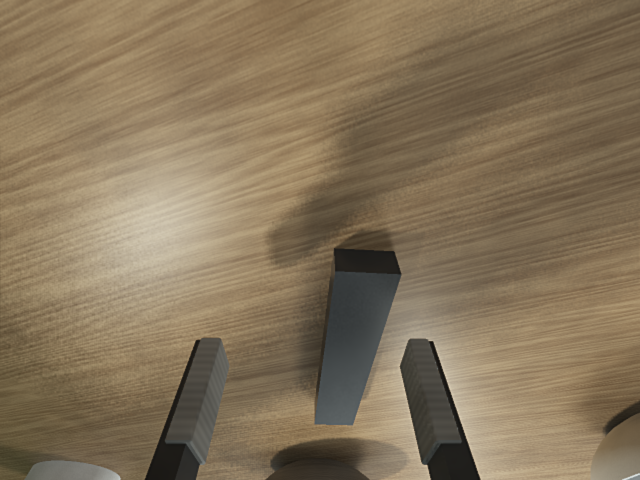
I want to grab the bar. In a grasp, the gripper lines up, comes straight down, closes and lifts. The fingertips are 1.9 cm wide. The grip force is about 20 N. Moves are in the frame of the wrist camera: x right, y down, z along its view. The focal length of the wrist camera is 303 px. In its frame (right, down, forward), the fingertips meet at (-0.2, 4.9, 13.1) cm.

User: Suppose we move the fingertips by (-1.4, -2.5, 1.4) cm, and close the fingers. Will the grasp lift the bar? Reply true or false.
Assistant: false

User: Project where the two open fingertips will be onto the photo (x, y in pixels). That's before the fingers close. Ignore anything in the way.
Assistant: (206, 288) and (366, 290)

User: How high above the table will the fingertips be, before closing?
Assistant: 1.1 cm
